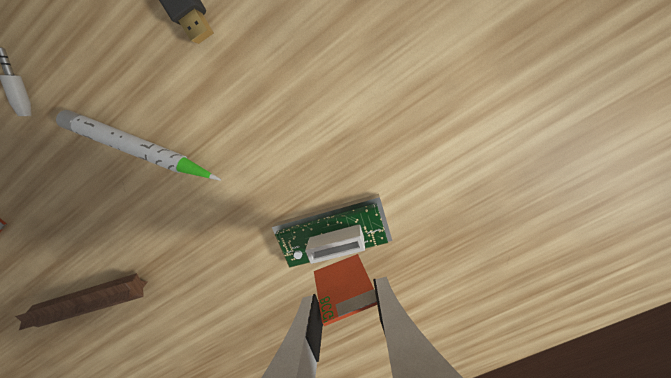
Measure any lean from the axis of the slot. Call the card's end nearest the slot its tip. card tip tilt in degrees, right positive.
-14
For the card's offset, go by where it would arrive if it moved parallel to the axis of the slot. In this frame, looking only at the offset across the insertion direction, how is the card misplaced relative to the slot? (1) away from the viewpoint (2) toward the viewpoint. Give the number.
1
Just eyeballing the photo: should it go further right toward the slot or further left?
It should go further left.
